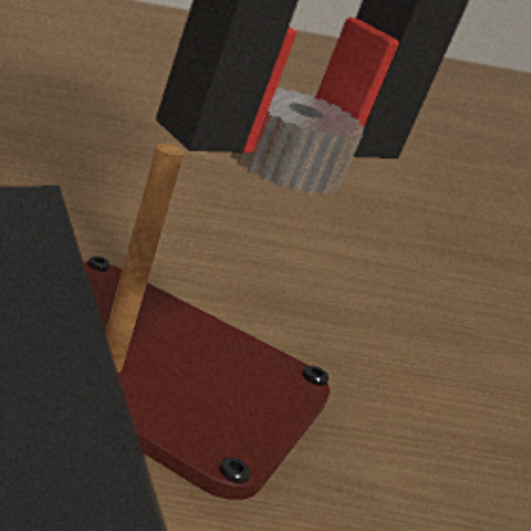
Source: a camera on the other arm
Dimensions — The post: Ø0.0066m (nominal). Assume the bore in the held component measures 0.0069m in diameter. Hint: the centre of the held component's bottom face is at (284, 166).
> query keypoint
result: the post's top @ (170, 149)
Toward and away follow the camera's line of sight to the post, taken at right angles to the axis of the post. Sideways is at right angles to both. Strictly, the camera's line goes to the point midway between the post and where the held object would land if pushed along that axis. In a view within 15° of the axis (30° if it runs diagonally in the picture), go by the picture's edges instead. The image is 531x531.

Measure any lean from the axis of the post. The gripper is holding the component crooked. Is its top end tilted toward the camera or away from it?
toward
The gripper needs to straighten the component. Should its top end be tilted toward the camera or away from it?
away
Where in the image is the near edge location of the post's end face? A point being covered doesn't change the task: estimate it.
(168, 153)
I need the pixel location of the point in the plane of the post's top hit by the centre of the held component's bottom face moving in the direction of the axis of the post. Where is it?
(269, 211)
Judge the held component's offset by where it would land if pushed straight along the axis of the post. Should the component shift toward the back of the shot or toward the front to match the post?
Toward the back
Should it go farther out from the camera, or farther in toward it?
Farther out from the camera, 19.6 mm.
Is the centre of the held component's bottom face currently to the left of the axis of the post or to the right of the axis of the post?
Right
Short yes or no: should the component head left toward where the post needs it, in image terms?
Yes
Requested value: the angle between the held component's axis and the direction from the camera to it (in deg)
69.3°
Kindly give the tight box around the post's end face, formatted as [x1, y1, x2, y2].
[156, 143, 184, 155]
